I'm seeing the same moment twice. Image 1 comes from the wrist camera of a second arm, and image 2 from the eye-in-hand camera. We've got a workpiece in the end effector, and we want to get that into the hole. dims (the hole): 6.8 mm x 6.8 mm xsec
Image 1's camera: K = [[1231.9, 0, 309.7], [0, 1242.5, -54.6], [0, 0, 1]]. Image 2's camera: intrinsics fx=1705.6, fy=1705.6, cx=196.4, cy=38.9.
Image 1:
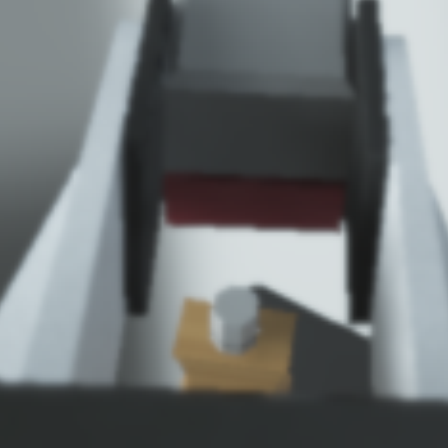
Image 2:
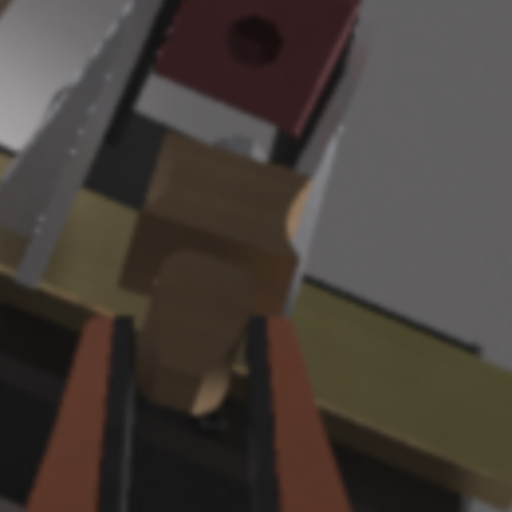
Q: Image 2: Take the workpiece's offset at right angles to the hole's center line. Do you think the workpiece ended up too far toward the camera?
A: No
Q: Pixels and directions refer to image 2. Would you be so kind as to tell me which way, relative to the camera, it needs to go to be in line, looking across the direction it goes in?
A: Toward the camera
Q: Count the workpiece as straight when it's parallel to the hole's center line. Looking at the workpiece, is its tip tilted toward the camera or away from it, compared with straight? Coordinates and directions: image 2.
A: away
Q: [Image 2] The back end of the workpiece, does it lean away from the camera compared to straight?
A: No
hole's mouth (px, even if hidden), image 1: (255, 164)
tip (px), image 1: (235, 305)
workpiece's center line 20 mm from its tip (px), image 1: (234, 379)
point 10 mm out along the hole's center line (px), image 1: (253, 217)
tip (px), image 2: (236, 159)
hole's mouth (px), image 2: (253, 41)
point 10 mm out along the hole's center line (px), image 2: (244, 77)
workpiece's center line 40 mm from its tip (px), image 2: (185, 358)
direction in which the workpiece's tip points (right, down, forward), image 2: [0.13, -0.36, 0.92]
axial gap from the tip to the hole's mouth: 27.8 mm
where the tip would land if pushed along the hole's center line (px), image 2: (264, 51)
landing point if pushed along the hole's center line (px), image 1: (241, 167)
